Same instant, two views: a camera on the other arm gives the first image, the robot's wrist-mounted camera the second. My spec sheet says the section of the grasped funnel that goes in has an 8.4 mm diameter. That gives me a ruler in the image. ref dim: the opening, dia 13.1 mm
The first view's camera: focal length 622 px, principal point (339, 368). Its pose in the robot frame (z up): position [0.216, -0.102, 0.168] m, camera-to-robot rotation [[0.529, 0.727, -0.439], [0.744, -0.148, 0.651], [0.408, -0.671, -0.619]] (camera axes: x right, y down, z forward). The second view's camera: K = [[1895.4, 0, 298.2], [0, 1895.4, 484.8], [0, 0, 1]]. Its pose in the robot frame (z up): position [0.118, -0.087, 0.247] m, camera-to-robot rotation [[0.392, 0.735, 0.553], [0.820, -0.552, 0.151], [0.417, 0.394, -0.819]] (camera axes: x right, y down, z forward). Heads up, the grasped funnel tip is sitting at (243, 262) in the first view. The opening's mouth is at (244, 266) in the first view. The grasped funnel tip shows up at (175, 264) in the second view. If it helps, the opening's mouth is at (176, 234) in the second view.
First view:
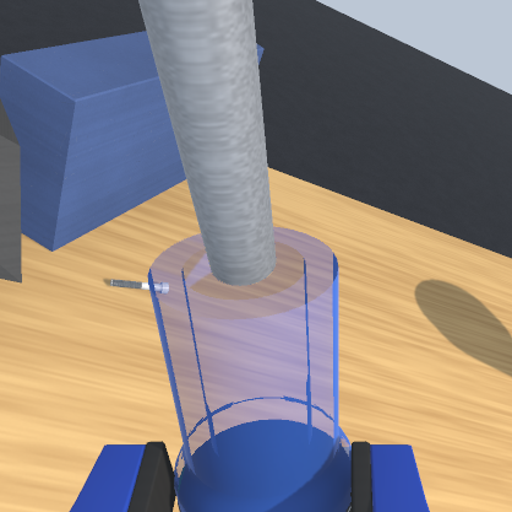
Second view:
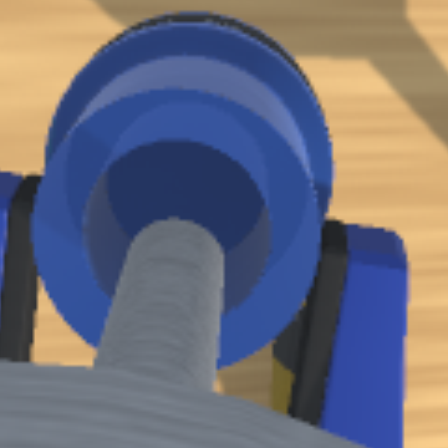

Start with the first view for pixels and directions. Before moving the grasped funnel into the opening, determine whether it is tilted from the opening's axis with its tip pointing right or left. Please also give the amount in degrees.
Right, 3.0 degrees
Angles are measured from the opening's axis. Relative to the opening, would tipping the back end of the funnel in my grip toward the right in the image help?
Yes
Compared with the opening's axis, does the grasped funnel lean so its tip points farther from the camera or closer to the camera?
Farther
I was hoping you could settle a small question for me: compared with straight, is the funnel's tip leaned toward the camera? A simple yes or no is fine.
No
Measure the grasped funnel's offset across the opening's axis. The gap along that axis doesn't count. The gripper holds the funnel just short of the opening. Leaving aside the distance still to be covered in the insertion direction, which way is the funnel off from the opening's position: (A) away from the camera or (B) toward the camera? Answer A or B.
B
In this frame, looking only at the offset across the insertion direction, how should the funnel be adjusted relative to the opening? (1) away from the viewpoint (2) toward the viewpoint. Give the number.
1
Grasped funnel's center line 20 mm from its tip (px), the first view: (208, 65)
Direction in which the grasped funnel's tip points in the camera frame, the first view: [0.01, 0.62, 0.78]
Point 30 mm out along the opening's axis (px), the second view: (157, 330)
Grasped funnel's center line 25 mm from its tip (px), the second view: (141, 441)
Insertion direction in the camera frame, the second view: [-0.03, -0.30, 0.95]
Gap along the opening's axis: 1.5 mm
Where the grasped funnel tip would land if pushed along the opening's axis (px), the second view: (176, 260)
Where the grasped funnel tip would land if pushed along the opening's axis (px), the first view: (244, 275)
